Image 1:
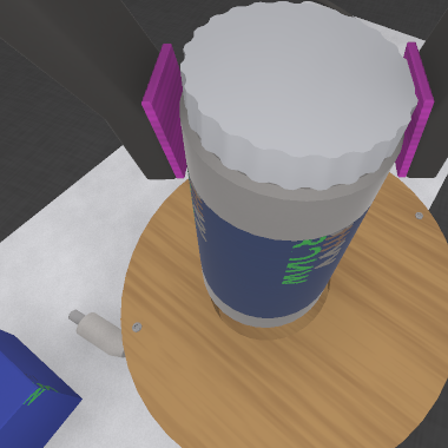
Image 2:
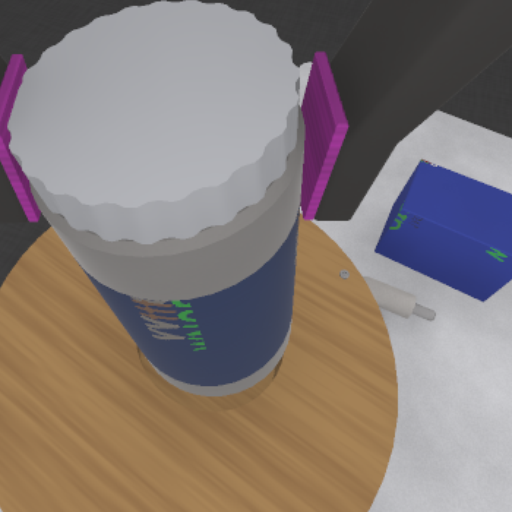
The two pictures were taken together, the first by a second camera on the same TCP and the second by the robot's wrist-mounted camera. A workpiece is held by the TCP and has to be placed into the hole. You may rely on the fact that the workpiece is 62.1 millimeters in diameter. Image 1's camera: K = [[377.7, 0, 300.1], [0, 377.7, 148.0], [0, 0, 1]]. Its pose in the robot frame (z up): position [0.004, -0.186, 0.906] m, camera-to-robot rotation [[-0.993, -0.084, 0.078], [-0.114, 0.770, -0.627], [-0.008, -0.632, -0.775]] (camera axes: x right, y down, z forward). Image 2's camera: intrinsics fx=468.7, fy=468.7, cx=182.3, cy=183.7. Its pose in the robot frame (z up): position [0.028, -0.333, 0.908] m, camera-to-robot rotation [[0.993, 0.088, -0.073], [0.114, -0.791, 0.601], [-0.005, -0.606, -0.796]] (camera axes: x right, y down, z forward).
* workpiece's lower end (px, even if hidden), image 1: (266, 262)
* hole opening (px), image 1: (269, 273)
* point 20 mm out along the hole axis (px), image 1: (267, 258)
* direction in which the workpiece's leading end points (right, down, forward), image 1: [-0.14, 0.63, 0.76]
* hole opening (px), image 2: (210, 330)
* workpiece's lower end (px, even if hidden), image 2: (213, 316)
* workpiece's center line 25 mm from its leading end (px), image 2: (206, 291)
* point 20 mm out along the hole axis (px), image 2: (212, 313)
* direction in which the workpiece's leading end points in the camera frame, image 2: [0.16, 0.59, 0.79]
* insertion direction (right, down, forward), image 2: [0.00, 0.61, 0.80]
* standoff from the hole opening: 16 mm
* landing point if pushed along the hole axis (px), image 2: (211, 330)
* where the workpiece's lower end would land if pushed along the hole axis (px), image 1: (268, 274)
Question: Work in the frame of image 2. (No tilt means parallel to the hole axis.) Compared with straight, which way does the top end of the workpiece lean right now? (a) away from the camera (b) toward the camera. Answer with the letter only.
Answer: b
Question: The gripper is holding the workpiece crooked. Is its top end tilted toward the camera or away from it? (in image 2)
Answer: toward
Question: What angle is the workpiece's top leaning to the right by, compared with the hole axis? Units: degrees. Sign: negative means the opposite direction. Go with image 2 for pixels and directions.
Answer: -9
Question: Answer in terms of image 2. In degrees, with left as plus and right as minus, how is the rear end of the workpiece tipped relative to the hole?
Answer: +9°
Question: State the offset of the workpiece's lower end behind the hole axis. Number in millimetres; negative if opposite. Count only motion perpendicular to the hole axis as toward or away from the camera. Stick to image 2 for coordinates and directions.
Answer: 0
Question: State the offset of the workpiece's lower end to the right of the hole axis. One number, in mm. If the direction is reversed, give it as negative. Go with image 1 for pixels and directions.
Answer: -1
